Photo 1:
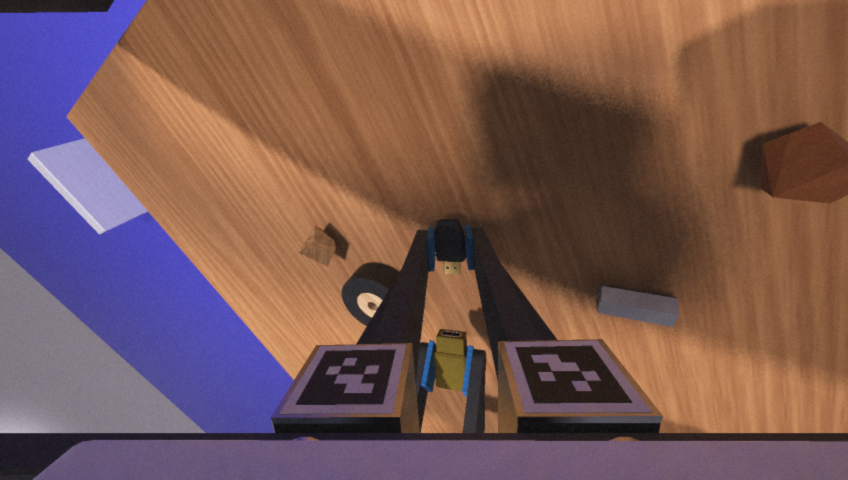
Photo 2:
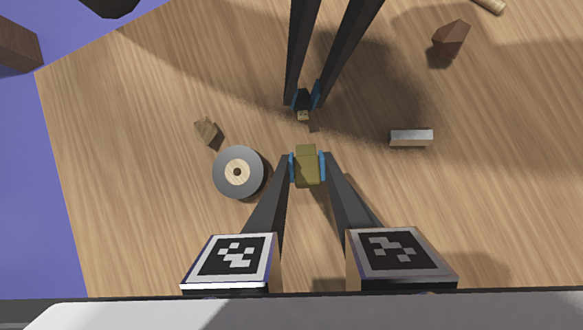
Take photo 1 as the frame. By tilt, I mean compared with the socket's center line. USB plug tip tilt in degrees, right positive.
3
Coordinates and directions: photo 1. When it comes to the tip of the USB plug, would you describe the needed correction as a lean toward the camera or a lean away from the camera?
Toward
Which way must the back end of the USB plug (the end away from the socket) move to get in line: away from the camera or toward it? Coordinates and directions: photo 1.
Away from the camera
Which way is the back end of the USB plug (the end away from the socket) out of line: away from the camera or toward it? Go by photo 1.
Toward it
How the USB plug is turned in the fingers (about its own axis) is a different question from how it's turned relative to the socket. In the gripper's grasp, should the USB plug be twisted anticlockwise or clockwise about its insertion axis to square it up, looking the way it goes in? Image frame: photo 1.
Anticlockwise
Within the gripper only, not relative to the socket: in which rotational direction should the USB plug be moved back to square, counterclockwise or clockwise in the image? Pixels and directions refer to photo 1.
Counterclockwise
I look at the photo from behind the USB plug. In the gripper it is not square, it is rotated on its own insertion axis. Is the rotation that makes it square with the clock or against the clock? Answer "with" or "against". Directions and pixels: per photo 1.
against
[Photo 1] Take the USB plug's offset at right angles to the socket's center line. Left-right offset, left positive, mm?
-2 mm
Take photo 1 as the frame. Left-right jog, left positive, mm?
2 mm
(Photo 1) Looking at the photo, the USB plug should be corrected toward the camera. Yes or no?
Yes
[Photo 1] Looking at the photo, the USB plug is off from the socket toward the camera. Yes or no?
No
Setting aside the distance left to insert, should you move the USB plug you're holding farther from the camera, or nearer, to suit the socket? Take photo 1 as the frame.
Nearer
